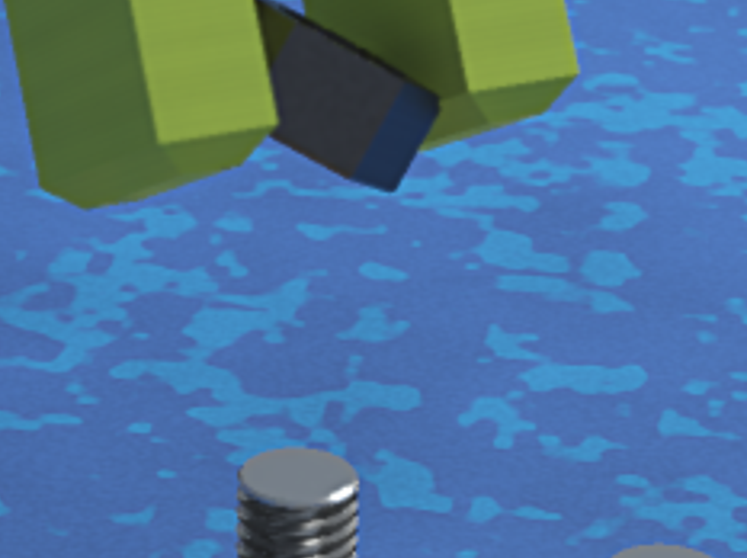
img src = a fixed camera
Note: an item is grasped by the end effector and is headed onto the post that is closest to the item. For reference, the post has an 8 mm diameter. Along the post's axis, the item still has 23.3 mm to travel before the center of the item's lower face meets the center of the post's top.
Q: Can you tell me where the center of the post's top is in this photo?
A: (297, 473)
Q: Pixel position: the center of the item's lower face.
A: (288, 138)
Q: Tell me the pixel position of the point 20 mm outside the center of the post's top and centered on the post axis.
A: (303, 183)
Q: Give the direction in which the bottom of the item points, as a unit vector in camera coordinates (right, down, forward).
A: [-0.48, 0.87, 0.05]
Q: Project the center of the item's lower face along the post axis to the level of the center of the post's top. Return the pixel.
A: (281, 479)
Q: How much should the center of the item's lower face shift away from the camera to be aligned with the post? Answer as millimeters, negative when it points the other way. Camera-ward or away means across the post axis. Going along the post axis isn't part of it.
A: +0.9
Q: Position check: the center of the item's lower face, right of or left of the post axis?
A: left
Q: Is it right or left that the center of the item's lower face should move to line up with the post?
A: right
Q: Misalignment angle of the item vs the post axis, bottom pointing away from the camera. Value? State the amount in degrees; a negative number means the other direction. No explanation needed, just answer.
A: -17
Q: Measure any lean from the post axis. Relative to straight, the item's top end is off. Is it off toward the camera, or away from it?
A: away
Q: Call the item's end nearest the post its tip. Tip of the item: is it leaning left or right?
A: Left.
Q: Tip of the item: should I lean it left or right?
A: Right.
